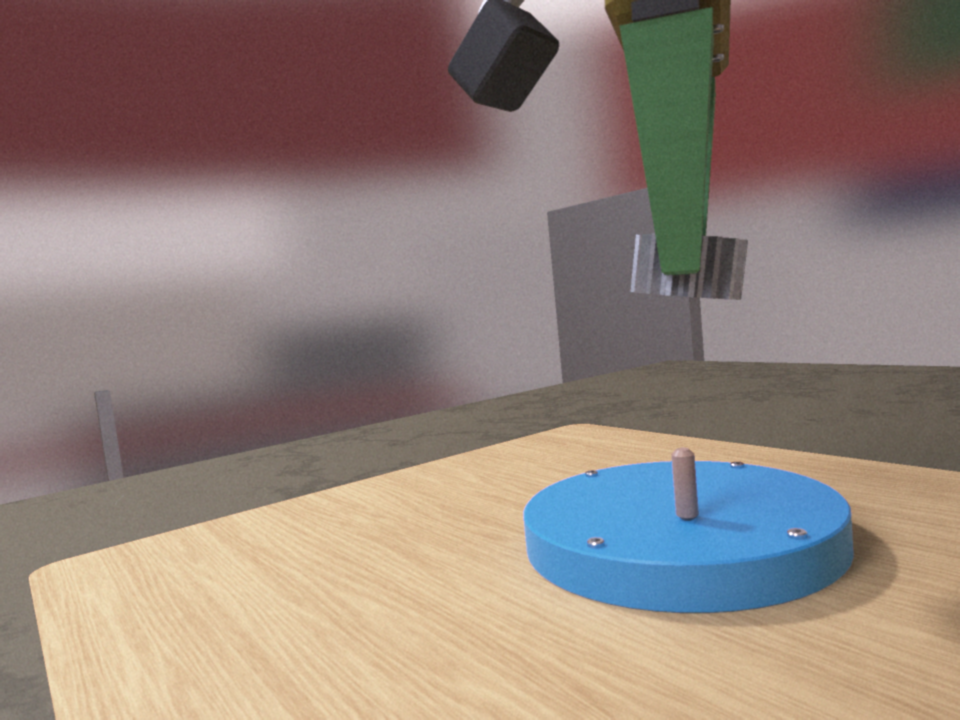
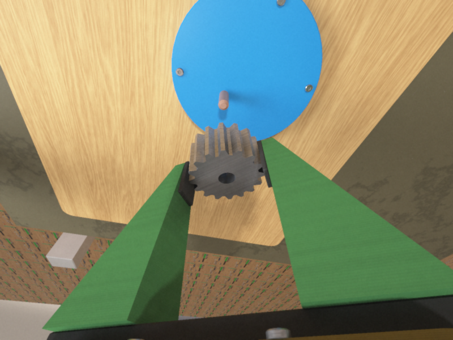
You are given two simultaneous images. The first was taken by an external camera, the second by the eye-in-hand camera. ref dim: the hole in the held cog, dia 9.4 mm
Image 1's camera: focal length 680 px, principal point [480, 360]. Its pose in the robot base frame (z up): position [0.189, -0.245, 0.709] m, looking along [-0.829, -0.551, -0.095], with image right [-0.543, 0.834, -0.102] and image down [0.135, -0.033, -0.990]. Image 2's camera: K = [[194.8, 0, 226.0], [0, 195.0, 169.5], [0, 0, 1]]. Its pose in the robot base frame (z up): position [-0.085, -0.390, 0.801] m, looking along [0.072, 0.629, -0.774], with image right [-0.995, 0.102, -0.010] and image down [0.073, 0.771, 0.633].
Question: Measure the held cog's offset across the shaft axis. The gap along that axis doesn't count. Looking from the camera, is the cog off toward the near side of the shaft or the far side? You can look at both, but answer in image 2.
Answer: Far side
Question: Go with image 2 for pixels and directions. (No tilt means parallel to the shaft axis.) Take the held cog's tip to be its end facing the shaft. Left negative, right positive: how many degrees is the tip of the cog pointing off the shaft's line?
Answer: -5°
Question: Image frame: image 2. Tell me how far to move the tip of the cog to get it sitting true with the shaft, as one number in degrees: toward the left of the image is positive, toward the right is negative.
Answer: -5°
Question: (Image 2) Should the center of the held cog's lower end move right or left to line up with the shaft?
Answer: Left
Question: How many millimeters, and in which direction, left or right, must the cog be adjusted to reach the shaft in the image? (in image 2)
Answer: 2 mm, left
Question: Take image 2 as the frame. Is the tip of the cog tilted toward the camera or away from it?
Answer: toward
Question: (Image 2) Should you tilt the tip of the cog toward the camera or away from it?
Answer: away
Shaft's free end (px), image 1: [682, 449]
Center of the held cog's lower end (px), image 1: [684, 295]
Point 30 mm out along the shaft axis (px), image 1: [676, 374]
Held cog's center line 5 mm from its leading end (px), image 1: [686, 282]
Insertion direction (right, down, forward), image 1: [0.10, 0.99, 0.10]
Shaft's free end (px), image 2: [223, 105]
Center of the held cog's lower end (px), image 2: [224, 150]
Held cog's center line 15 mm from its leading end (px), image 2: [226, 168]
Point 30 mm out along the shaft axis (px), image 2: [222, 121]
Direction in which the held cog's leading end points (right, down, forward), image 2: [-0.06, -0.75, 0.66]
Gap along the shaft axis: 61 mm
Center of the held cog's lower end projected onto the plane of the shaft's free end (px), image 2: [225, 111]
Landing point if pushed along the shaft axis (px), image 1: [696, 448]
